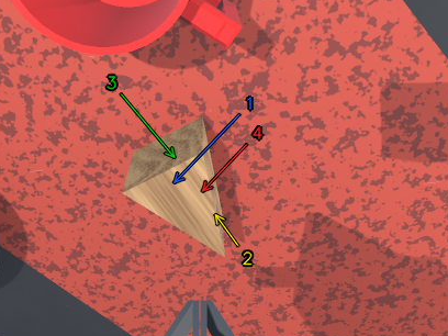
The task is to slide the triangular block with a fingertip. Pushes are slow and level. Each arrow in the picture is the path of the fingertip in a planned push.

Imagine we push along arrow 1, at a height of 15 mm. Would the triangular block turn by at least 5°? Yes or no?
Yes
